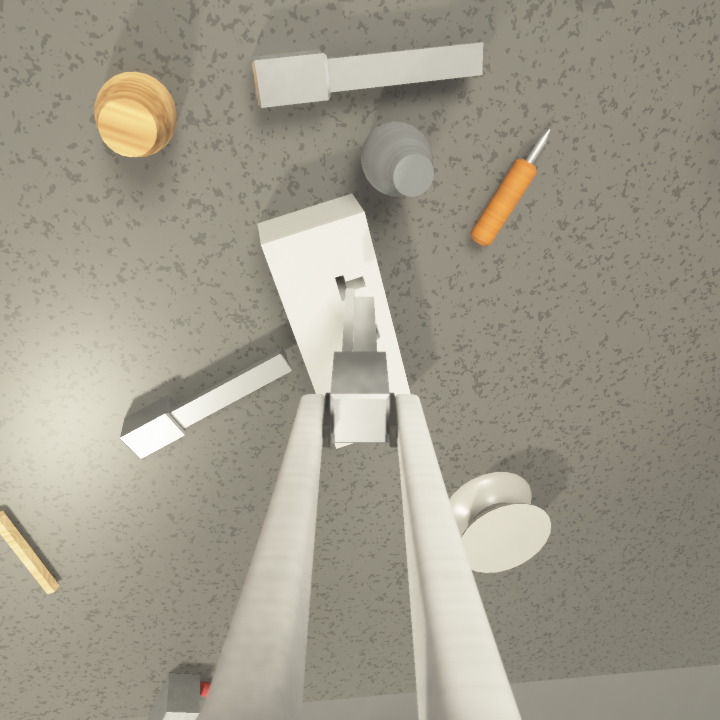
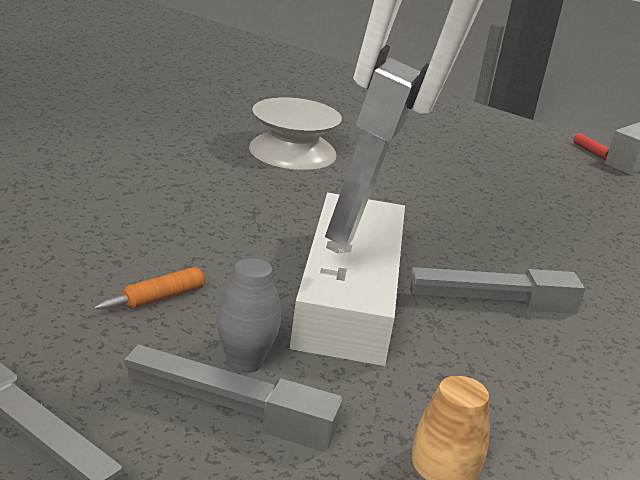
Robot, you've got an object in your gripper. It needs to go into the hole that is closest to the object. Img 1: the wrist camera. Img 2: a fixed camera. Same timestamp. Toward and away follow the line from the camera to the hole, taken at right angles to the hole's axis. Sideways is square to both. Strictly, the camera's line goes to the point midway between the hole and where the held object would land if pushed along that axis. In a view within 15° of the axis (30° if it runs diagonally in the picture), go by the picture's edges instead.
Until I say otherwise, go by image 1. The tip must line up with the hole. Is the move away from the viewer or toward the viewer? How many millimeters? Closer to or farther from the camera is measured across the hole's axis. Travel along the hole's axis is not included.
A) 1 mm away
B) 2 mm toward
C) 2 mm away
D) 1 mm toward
A
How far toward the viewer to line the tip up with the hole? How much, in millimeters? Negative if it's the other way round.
-1
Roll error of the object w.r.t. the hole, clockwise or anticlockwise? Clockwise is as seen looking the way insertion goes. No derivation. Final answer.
clockwise
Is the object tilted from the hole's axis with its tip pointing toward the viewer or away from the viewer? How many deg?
away, 9°
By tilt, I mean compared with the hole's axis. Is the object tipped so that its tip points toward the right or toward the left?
Its tip points toward the right.
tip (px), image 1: (359, 301)
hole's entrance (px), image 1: (351, 285)
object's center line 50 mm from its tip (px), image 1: (359, 357)
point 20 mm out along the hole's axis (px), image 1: (361, 306)
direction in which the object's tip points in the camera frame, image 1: [0.00, -0.45, 0.89]
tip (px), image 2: (337, 240)
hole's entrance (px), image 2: (333, 272)
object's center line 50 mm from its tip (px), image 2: (370, 150)
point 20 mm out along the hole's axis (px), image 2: (338, 234)
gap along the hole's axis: 17 mm
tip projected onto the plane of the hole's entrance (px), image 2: (332, 273)
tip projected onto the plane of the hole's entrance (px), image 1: (351, 283)
